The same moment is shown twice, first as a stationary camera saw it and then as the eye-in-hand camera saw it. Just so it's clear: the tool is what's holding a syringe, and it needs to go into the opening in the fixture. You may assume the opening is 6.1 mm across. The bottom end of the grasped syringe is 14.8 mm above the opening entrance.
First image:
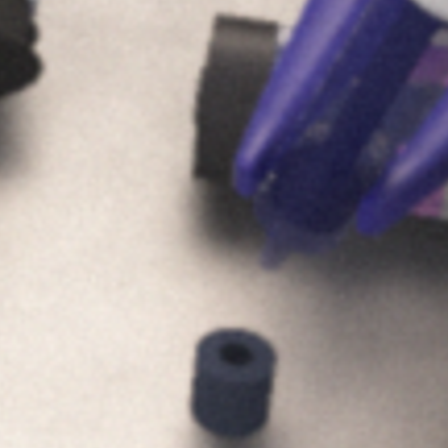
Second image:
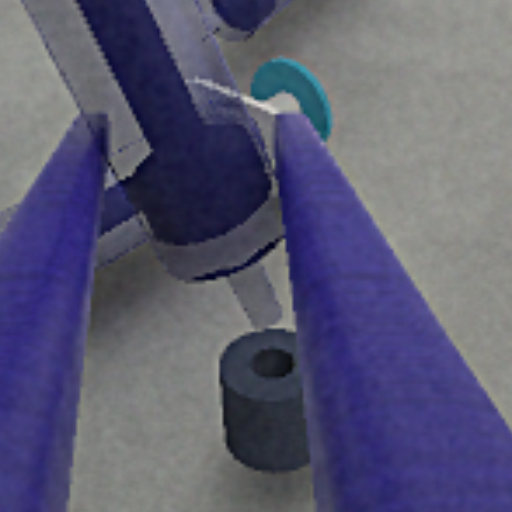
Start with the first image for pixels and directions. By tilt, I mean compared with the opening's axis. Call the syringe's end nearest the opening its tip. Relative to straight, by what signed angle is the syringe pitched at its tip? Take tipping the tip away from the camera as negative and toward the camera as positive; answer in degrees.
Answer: -8°

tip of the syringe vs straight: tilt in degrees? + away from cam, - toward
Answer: +8°

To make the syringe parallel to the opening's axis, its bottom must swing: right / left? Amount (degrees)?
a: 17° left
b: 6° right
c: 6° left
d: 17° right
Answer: d

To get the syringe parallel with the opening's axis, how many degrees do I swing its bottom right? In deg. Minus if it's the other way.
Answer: 17

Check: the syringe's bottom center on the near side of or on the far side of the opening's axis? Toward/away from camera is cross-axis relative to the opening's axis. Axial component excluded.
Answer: Far side

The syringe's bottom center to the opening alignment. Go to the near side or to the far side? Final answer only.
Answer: Near side

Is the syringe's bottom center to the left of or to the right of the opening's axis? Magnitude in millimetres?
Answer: Right, 3.6 mm

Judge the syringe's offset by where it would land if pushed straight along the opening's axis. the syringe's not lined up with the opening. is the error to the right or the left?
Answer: to the right
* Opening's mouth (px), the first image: (236, 354)
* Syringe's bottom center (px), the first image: (269, 263)
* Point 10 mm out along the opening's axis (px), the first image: (241, 310)
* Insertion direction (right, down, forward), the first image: [-0.02, 0.84, 0.54]
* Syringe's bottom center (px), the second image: (266, 317)
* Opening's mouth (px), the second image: (272, 363)
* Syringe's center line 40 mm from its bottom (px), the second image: (127, 34)
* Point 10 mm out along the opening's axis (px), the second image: (269, 304)
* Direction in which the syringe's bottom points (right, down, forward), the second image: [0.39, 0.81, 0.44]
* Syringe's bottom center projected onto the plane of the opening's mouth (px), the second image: (271, 408)
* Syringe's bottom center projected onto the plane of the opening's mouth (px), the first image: (260, 328)

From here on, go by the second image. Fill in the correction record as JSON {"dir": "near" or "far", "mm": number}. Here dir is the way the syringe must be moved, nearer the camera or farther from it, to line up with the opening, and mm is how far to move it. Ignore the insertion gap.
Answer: {"dir": "far", "mm": 8.6}

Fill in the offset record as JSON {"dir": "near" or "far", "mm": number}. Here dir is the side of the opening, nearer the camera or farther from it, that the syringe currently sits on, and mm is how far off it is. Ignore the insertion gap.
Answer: {"dir": "near", "mm": 8.6}

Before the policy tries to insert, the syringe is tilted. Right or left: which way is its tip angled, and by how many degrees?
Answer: Right, 19 degrees

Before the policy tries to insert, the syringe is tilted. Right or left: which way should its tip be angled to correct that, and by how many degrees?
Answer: Left, 19 degrees
